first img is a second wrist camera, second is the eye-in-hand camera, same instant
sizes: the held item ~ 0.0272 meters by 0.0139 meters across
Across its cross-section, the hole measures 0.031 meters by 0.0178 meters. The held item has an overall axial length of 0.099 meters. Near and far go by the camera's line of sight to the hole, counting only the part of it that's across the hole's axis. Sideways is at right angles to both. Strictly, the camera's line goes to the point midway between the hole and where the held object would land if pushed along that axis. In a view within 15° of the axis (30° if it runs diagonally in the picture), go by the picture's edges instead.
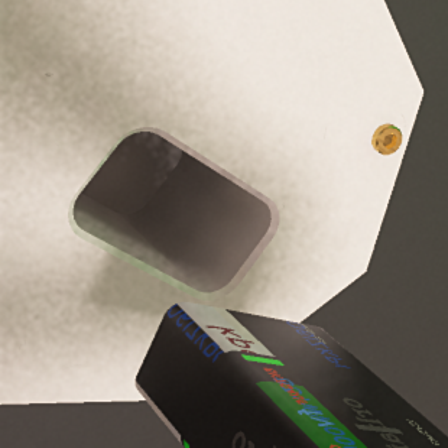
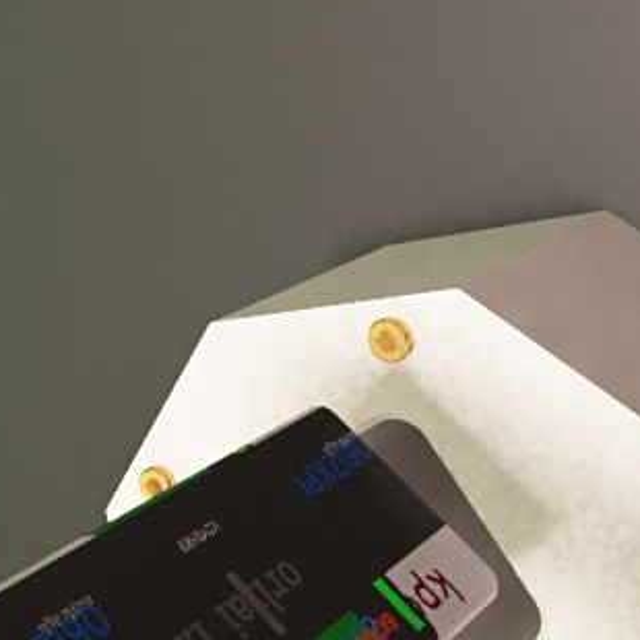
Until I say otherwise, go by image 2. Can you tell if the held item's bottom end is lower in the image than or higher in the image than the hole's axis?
Higher
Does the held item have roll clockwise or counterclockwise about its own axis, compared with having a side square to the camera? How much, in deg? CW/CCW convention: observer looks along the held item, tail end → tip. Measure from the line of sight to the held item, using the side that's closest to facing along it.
Counterclockwise, 8°
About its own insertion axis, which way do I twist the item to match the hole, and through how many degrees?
Clockwise, through 14 degrees.
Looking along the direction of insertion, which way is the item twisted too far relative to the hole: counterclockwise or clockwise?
counterclockwise
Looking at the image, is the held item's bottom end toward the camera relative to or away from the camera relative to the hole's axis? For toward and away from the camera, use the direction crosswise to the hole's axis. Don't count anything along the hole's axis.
Toward
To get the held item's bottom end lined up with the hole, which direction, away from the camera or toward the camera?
Away
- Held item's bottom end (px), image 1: (235, 358)
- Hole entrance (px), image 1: (181, 217)
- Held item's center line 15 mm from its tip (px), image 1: (283, 406)
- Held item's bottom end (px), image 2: (371, 527)
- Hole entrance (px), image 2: (420, 549)
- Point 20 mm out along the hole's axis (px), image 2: (349, 606)
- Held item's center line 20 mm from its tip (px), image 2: (286, 590)
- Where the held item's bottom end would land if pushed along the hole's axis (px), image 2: (457, 464)
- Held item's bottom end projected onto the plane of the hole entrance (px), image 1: (170, 292)
